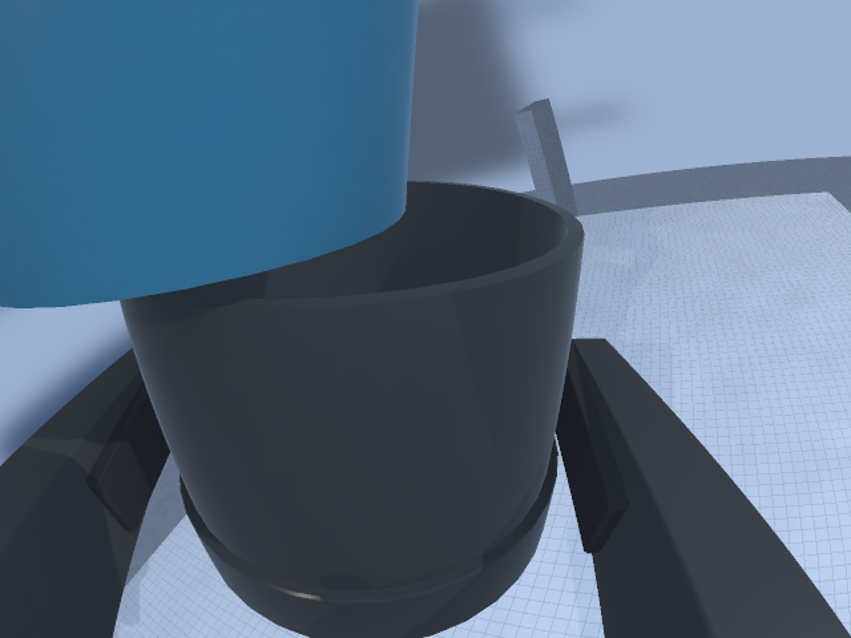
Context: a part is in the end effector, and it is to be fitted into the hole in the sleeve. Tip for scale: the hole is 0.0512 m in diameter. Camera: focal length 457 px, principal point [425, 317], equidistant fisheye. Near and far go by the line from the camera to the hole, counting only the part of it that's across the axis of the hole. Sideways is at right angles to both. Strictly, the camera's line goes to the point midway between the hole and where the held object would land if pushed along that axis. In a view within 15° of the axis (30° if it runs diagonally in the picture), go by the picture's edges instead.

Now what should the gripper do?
Move the part 18.9 mm to the right and 2.2 mm further from the camera. Then slide it straight in.
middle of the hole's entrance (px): [345, 213]
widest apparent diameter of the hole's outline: 439 px
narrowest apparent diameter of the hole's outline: 112 px
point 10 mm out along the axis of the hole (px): [341, 130]
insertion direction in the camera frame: [0.01, 0.90, 0.43]
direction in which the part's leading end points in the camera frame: [-0.03, 0.90, 0.43]
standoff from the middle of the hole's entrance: 3.0 mm
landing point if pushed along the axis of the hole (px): [184, 240]
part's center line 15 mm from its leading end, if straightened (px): [166, 77]
